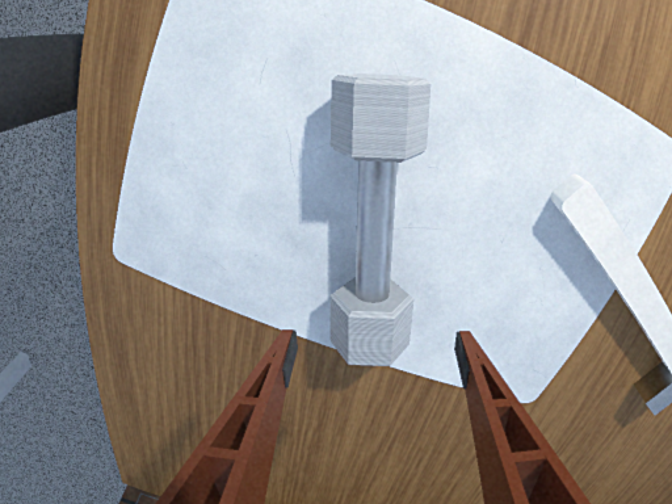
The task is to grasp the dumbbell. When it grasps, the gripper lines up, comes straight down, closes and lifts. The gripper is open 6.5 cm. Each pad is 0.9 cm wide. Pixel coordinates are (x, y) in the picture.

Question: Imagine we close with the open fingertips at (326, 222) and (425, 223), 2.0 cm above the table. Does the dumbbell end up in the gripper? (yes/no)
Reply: yes
